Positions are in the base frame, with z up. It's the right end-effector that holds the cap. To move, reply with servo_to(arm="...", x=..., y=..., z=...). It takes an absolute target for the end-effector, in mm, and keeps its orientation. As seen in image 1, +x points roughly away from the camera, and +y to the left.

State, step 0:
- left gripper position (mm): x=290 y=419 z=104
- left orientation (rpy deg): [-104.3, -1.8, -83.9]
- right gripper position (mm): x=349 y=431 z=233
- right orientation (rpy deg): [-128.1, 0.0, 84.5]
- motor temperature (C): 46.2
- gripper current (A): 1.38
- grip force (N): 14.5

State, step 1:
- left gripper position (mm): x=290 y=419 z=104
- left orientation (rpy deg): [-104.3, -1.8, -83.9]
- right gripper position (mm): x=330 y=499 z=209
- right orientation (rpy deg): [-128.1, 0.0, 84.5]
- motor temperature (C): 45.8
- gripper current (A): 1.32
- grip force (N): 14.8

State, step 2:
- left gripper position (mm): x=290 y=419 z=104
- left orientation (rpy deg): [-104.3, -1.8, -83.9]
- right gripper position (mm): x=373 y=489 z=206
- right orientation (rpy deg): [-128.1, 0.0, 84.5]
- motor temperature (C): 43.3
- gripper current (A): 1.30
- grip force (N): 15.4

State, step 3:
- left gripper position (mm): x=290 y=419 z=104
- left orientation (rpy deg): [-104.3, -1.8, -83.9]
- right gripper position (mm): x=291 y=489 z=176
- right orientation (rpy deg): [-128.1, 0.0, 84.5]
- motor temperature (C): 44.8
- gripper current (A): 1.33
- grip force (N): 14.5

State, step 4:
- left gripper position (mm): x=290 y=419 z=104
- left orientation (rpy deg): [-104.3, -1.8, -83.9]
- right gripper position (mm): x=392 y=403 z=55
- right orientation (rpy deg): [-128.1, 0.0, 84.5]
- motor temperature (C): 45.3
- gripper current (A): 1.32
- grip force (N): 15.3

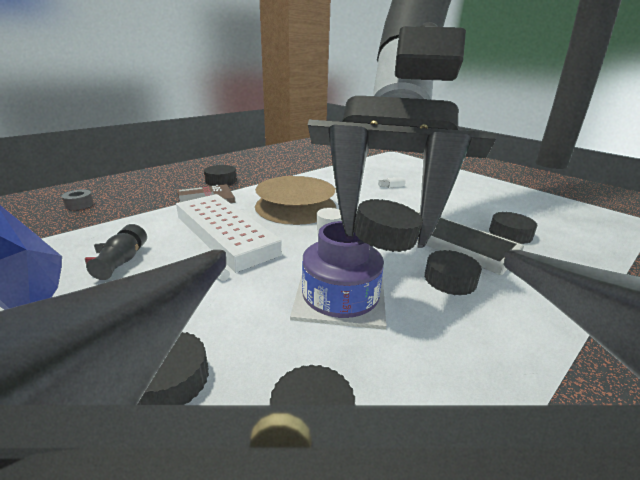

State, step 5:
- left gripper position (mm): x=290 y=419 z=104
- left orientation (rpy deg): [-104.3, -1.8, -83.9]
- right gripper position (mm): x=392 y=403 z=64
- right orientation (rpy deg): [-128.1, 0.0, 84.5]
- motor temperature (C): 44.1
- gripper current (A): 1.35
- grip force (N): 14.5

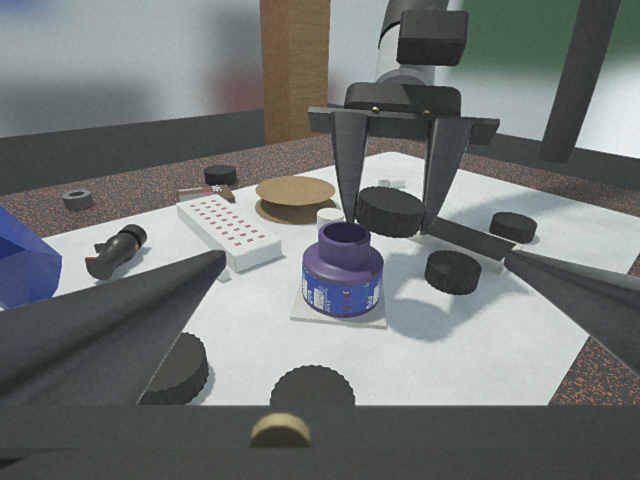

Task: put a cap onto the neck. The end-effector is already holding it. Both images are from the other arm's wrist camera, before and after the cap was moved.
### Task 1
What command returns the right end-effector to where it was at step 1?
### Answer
servo_to(arm="right", x=330, y=499, z=209)
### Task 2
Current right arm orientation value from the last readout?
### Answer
[-128.1, 0.0, 84.5]
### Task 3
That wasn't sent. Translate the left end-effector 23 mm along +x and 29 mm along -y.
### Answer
servo_to(arm="left", x=313, y=390, z=104)
